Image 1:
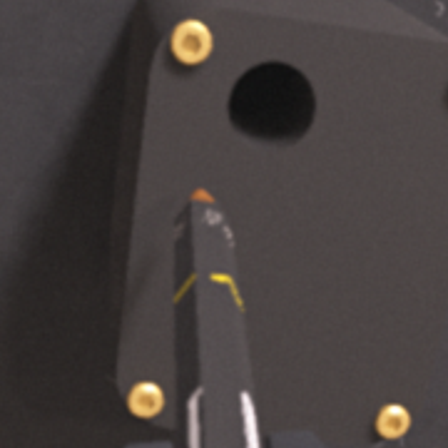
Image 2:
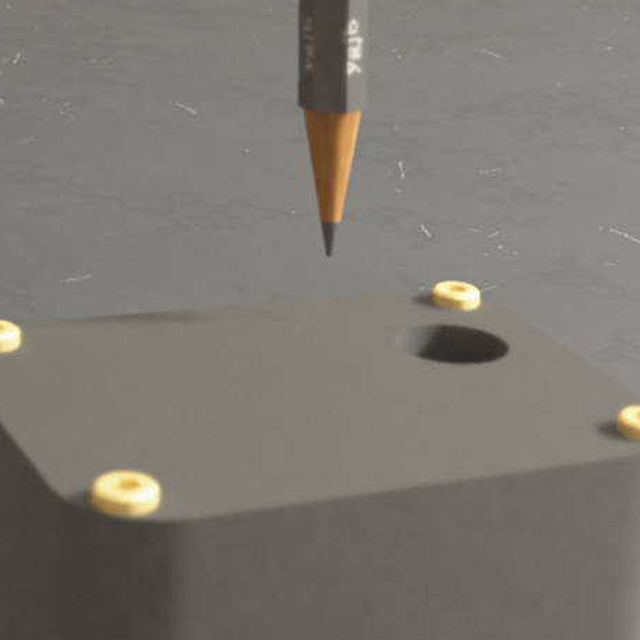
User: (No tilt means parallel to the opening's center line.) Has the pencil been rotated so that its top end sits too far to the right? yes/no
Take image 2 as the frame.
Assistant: no
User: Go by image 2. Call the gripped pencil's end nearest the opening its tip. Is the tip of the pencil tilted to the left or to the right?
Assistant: The tip is tilted to the right.
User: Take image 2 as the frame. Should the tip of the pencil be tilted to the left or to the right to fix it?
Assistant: The tip should be tilted to the left.
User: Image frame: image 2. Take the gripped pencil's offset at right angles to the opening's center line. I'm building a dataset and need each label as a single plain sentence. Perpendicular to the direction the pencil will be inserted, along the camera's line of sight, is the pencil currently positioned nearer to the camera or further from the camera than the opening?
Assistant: It is positioned further from the camera.
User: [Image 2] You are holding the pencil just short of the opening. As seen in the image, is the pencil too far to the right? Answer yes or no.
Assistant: No
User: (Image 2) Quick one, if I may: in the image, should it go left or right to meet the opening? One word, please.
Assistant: right
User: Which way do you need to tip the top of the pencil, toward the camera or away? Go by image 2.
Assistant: toward
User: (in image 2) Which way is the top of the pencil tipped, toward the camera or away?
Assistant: away
